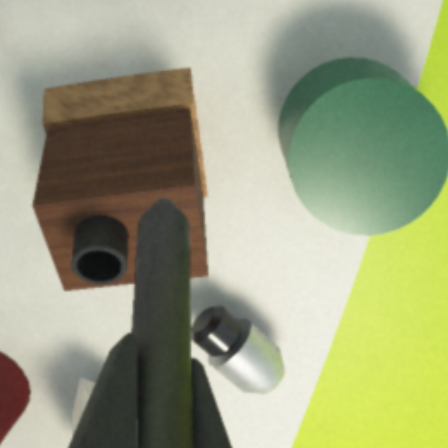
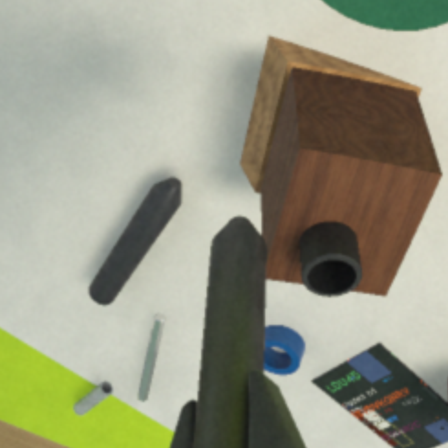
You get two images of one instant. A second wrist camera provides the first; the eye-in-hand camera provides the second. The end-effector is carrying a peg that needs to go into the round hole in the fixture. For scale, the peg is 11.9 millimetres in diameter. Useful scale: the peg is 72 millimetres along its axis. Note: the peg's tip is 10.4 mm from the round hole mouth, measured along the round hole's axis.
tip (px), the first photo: (164,206)
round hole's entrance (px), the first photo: (99,266)
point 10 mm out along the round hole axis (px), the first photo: (97,293)
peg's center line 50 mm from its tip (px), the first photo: (160,377)
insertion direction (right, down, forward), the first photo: [0.02, -0.79, 0.61]
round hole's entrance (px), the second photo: (332,277)
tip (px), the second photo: (239,224)
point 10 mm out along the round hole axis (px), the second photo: (335,306)
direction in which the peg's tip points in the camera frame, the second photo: [0.06, -0.82, 0.57]
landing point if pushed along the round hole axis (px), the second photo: (240,194)
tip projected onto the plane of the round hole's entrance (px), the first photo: (163,179)
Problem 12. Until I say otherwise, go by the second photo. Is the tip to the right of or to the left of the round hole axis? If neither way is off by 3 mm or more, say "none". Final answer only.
left
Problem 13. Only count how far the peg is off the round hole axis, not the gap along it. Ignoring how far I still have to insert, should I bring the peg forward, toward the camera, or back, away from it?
I should bring it back.
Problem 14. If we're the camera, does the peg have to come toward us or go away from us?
away from us
